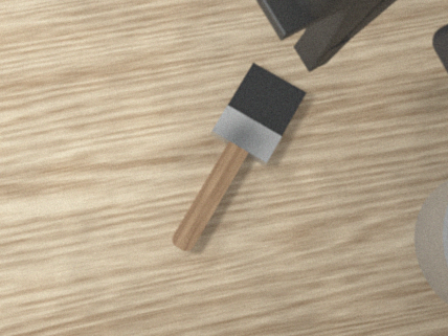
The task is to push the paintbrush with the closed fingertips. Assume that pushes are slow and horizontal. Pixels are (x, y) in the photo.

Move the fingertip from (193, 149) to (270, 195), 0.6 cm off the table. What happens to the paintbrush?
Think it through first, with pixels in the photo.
In the photo, it goes mostly right.
The center of mass is at (240, 143).
The push's line passes below the center of mass.
Pushing right, below the center of mass, turns it counterclockwise.
Answer: It slides, and turns counterclockwise by about 45° (seen from above).
